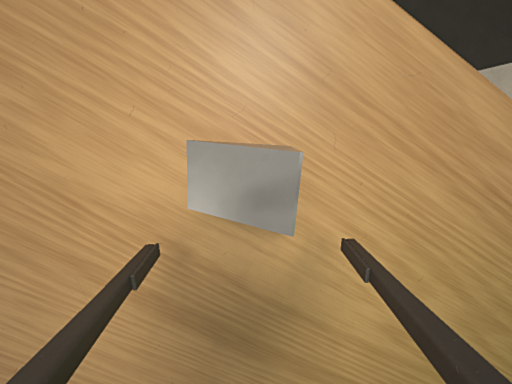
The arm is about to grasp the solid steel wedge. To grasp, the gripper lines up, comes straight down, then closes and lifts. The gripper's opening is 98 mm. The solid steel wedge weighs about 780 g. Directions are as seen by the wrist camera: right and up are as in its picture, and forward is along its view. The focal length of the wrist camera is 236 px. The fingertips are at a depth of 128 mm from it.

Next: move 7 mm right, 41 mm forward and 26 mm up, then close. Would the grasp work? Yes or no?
No

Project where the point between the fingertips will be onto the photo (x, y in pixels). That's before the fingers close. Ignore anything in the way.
(261, 197)
